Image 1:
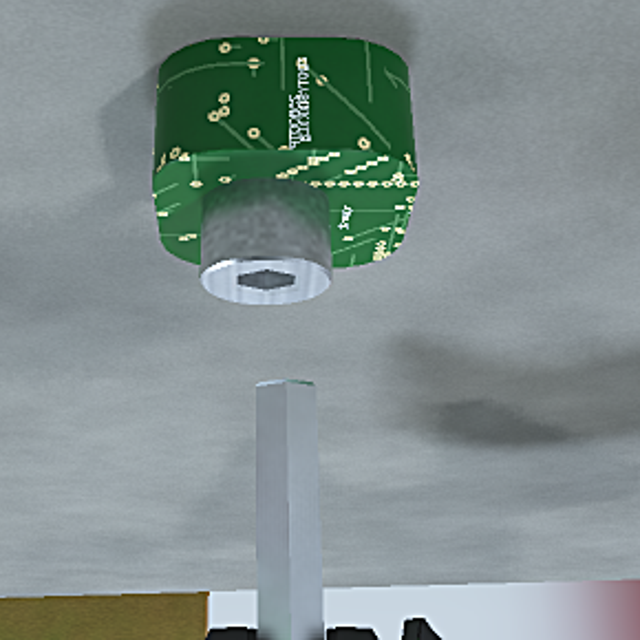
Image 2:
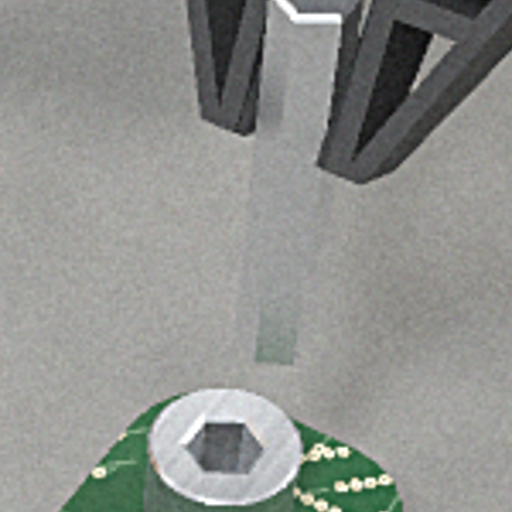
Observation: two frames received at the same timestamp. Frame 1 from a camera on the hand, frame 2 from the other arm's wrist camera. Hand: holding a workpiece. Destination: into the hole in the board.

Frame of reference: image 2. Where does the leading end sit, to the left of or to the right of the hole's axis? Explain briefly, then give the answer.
Leading end at (272, 341), hole at (225, 443)
Gap along the axis ≈ 13.6 mm
Pushed straight in, it lands at (259, 428)
Its miss has a component of 32.2 px right
Scale that way ≈ 9.31 px/mm
Offset = 32.2 / 9.31 = 3.5 mm
Answer: Right

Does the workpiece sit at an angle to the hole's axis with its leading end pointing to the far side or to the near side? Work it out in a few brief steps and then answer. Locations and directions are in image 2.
Leading end at (272, 341)
30 mm back along its center line: (301, 119)
If it were straight, that would be at (306, 110)
The difference has a component of 8.9 px to the near side
At about 7.43 px/mm, that's 8.9 / 7.43 = 1.2 mm
Its back end leans asin(1.2 / 30) = 2° that way, so its leading end points to the far side
Answer: Far side

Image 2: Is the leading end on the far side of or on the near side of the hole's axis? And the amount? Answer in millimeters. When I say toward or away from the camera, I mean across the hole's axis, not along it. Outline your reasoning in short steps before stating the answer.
Image 2: leading end at (272, 341), hole at (225, 443)
Image 1: leading end at (285, 385), hole at (266, 283)
Let g be the gap along the axis, d the offset away from image 2's camera, and s the offset to the right in image 2
s ≈ 3.5 mm
In image 2 it looks 10.9 mm out along the axis: 0.65 g + 0.76 d - 0.01 s = 10.9
In image 1 it looks 11.4 mm out along the axis: 0.94 g - 0.31 d - 0.13 s = 11.4
Solving: g = 13.5 mm, d = 2.8 mm
Answer: Far side, 2.8 mm
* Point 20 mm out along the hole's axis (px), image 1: (267, 452)
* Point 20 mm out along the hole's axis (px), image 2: (241, 312)
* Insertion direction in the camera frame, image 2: [0.02, 0.56, 0.83]
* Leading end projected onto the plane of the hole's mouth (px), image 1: (283, 272)
